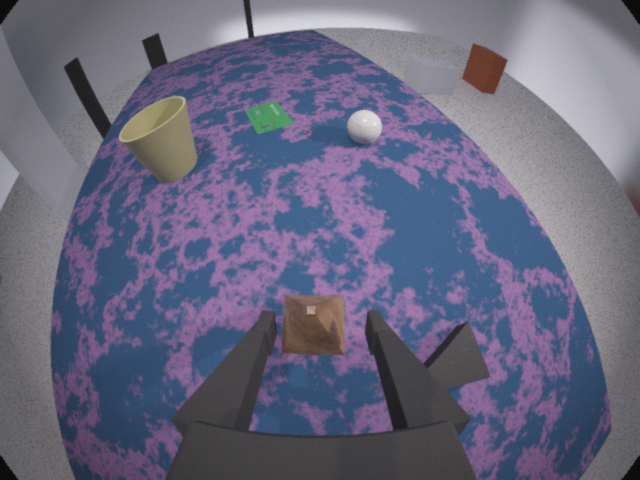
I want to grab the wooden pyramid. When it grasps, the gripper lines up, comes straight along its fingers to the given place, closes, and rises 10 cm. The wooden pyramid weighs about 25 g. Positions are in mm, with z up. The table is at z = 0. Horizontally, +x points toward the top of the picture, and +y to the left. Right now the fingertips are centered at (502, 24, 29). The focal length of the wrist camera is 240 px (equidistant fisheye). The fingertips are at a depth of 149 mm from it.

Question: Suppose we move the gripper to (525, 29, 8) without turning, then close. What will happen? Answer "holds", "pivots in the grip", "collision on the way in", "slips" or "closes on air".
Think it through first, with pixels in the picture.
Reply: Open fingertips: (276, 299) and (352, 299)
Their height above the table: 8 mm
Way in: clear.
The fingers overlap it by 41 mm from their tips.
Width at the pads: 45 mm
Once gripped, the pads press on it about 25° from head-on.
Weight: about 25 g
Center of mass: (313, 321)
The pads can hold that.
Answer: holds
